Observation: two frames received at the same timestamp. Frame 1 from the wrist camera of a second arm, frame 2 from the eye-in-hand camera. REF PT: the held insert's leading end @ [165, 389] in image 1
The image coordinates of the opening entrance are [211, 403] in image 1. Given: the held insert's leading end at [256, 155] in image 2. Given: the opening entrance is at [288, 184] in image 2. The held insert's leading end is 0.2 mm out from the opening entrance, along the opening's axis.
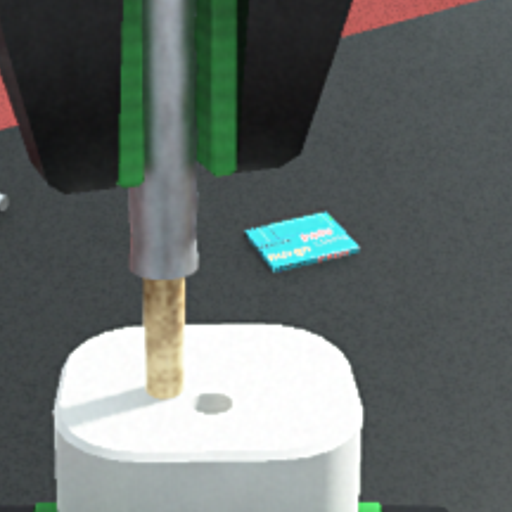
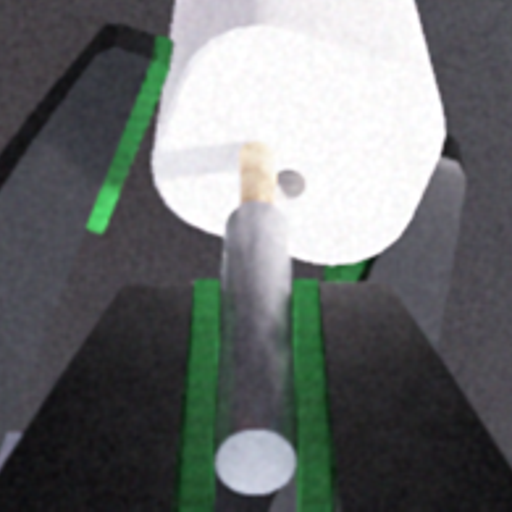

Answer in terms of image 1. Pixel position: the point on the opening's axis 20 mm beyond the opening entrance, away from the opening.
[211, 182]
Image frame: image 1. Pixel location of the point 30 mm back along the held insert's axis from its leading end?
[161, 55]
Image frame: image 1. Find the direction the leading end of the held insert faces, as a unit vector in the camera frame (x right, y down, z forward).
[0.00, 0.97, 0.25]
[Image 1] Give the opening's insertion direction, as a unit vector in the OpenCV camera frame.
[0.00, 0.97, 0.25]
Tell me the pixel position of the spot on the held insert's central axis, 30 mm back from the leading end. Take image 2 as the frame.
[256, 381]
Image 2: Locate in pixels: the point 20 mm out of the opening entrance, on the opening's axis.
[293, 325]
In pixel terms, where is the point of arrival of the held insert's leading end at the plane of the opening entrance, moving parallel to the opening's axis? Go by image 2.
[257, 154]
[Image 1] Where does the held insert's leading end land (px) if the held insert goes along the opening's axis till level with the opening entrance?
[165, 390]
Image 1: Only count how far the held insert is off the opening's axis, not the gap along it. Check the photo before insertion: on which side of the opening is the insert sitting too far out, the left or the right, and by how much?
The left, 4.1 mm
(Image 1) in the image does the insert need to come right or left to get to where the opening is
right
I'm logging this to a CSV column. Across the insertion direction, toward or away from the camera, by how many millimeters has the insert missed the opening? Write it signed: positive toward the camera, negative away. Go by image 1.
-2.2
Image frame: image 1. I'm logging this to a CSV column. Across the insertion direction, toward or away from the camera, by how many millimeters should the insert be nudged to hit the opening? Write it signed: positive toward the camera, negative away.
2.2
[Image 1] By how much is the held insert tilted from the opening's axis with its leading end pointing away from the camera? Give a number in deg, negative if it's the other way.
0
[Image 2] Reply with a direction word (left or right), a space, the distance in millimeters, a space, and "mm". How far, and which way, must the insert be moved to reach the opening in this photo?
right 3.0 mm
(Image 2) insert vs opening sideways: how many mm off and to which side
3.0 mm, left
